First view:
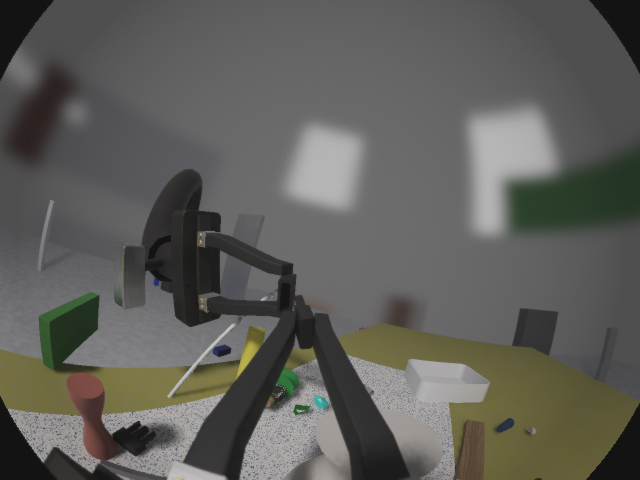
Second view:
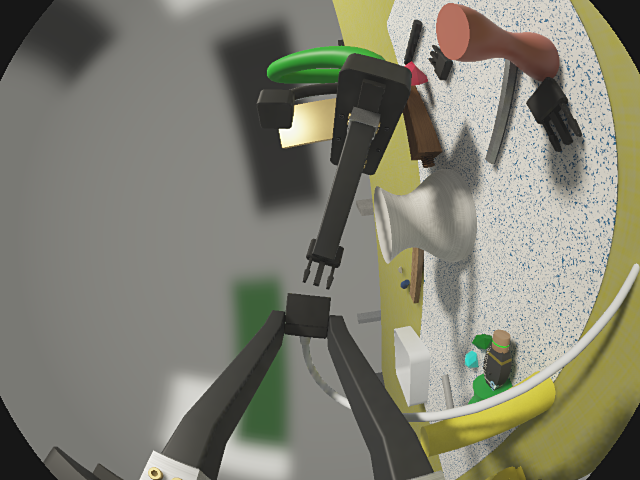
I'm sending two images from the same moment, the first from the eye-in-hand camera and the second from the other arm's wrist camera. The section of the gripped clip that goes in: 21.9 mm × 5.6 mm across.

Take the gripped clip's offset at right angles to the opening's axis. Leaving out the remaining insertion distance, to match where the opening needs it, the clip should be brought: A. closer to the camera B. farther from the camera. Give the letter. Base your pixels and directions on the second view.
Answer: A

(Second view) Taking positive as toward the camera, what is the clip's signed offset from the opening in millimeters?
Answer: -11 mm

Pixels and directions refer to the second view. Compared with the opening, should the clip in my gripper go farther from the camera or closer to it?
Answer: It should go closer to the camera.

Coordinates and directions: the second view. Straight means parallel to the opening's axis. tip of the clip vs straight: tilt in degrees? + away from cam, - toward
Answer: -15°

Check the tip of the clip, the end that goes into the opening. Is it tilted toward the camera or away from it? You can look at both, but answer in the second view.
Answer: Toward the camera

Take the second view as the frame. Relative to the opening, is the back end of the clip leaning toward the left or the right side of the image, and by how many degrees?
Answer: Toward the right side, 10 degrees

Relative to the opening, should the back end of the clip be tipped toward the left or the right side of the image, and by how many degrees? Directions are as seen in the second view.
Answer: Toward the left side, 10 degrees

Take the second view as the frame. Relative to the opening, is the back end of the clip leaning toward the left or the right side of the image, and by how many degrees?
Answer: Toward the right side, 10 degrees

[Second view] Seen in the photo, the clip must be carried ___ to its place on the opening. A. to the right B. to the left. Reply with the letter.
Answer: B
